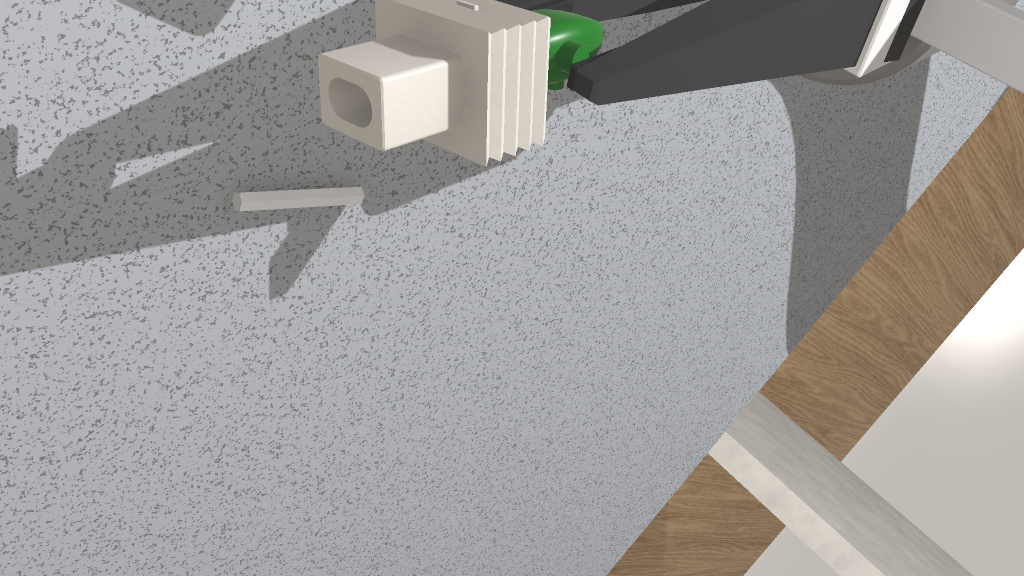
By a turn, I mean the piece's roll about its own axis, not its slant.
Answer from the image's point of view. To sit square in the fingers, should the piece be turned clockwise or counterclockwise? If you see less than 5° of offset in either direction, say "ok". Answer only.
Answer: clockwise
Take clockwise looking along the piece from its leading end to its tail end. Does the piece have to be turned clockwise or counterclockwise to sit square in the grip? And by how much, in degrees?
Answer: clockwise, 13°
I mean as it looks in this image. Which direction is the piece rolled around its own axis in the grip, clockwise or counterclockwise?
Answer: counterclockwise
